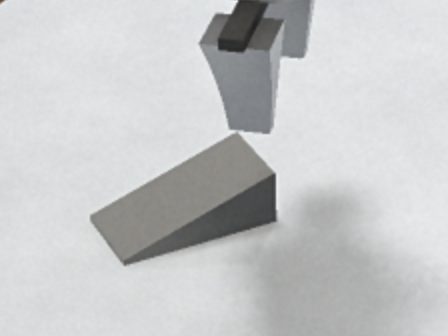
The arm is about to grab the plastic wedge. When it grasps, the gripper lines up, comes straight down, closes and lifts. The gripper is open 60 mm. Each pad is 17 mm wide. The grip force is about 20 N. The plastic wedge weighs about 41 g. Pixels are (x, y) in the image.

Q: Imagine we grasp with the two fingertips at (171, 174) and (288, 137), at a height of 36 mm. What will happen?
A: The fingers miss it, and close on air.
